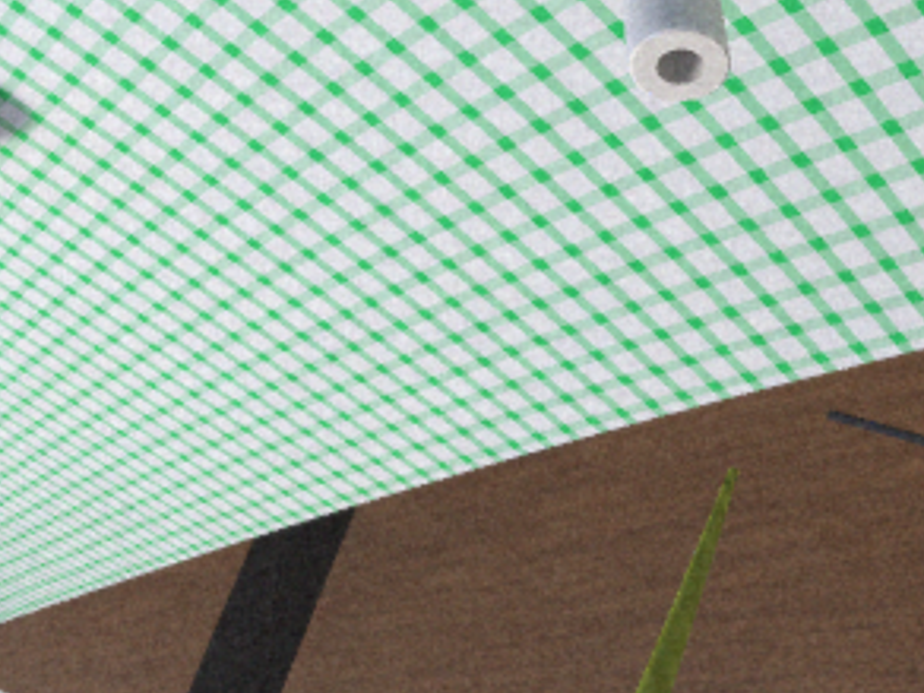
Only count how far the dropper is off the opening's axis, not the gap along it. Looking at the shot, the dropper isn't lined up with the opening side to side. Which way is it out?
Right

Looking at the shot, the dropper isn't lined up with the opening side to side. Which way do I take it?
Left

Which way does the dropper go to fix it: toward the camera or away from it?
Toward the camera, 7 mm.

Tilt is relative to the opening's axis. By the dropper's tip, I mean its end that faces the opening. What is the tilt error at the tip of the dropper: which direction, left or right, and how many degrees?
Right, 20°

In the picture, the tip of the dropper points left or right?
right

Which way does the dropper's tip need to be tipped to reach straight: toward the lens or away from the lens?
Toward the lens, by 5°.

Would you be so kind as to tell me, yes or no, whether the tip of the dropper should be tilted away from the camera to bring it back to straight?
No
